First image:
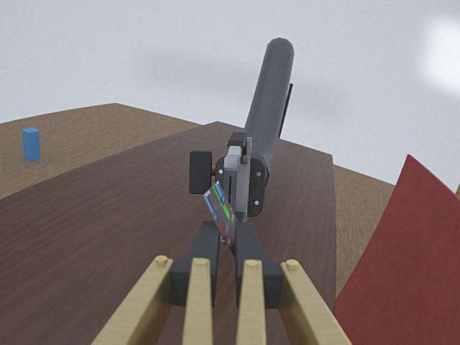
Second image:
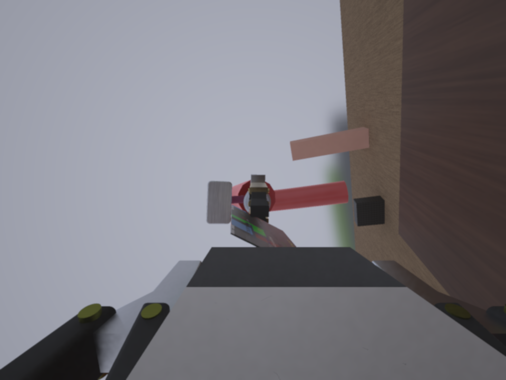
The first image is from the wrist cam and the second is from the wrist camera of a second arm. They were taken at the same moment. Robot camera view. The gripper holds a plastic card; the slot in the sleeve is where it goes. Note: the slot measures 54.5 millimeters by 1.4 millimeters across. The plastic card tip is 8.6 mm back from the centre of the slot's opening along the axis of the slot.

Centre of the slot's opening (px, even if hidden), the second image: [280, 258]
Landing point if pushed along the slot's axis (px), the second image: [280, 263]
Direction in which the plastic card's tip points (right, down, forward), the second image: [0.11, 0.08, -0.99]
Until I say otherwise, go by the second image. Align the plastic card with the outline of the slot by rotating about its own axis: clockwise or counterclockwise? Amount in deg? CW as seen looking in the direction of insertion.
Clockwise, 28 degrees
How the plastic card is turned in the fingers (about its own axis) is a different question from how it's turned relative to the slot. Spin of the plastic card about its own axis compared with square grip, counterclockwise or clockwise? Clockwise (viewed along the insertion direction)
Counterclockwise
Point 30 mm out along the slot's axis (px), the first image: [228, 218]
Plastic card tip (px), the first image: [231, 210]
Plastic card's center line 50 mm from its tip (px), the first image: [229, 225]
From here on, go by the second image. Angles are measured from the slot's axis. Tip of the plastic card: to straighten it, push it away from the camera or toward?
Toward
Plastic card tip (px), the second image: [278, 256]
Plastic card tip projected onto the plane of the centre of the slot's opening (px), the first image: [231, 207]
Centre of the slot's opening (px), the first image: [229, 207]
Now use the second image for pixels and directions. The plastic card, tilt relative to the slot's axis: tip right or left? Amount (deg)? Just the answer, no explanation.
Right, 5 degrees
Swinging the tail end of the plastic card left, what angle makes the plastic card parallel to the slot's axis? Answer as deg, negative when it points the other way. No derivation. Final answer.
-5
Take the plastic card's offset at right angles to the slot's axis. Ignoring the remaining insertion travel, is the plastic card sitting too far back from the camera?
Yes.
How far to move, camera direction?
2.2 mm toward the camera.
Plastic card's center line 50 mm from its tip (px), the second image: [263, 229]
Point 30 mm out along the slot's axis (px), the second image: [274, 239]
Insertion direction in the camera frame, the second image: [0.00, 0.04, -1.00]
